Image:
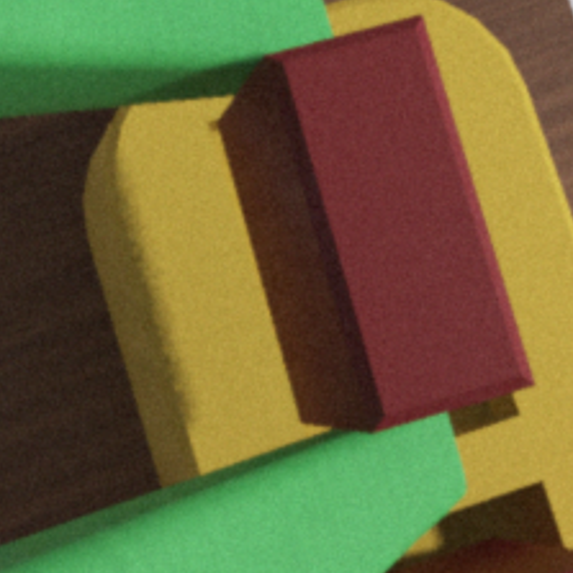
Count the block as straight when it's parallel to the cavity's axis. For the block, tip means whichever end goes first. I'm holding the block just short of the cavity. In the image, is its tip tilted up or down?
Up

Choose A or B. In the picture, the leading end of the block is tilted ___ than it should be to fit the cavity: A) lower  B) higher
B

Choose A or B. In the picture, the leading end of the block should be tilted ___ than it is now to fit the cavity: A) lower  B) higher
A

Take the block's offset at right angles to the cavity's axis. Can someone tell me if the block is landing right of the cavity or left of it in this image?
It's landing left of it.

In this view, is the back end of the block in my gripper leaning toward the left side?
Yes

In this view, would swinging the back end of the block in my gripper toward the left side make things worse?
Yes

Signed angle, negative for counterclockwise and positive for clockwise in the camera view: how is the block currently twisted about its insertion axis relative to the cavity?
2°

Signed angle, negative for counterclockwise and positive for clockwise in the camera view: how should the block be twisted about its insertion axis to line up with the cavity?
-2°
